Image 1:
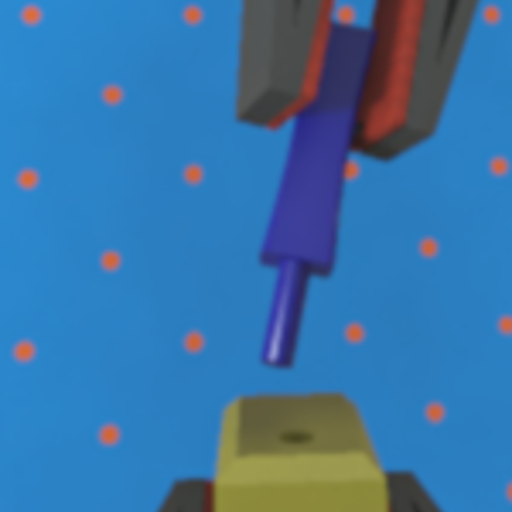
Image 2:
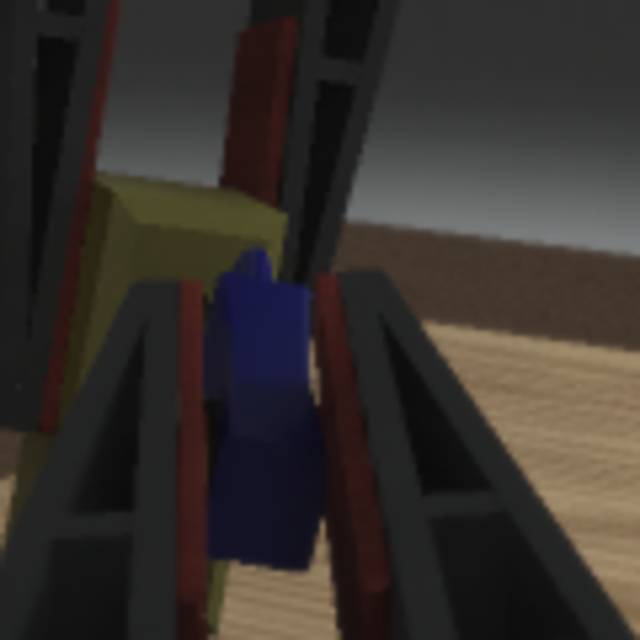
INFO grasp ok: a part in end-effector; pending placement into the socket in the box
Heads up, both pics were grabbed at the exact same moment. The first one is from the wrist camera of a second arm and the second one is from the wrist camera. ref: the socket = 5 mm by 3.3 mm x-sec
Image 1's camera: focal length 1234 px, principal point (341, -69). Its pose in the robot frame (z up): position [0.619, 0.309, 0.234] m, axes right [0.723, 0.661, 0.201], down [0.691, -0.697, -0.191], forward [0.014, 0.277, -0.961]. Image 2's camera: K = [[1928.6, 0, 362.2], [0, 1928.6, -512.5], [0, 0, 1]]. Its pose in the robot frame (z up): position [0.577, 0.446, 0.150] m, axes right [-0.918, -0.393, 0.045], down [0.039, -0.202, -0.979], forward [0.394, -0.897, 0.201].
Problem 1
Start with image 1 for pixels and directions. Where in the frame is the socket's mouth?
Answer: (296, 437)
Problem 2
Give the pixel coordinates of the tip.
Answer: (276, 364)
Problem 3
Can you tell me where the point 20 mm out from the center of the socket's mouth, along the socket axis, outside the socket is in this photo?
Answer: (294, 211)
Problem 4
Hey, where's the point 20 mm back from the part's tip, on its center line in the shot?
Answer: (319, 146)
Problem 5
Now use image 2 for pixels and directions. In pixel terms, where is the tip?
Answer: (250, 276)
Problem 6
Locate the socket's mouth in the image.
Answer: (189, 321)
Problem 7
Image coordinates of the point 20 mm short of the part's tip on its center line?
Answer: (259, 408)
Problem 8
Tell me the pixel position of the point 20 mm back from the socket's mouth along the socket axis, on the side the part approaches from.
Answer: (268, 383)
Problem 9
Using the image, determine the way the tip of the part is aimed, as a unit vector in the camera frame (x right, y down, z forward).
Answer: [-0.09, -0.02, 1.00]
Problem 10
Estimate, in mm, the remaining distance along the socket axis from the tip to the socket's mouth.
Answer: 7.1 mm
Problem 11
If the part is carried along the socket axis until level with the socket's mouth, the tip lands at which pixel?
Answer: (223, 259)
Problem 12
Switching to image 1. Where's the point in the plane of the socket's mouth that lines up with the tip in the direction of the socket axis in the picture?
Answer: (276, 450)
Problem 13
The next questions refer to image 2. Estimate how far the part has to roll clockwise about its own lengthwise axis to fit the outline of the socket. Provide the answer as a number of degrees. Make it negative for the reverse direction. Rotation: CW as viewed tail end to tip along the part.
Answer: -0.2
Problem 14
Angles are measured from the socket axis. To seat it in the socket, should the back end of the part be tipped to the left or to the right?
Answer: right
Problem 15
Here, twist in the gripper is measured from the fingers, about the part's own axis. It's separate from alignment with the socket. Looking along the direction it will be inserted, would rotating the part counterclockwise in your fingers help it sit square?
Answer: Yes
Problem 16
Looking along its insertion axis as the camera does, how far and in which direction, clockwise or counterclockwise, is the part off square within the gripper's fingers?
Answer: It's 13.7° clockwise off square in the fingers.
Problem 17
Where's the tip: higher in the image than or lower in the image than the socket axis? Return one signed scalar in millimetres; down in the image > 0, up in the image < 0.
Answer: -4.3
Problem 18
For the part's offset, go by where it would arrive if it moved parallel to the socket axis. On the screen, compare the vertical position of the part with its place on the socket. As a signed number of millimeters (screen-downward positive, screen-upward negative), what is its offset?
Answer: -4.3 mm
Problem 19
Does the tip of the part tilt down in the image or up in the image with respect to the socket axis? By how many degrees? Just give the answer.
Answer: 12.6° up
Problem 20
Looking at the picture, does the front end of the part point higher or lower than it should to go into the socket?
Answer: higher
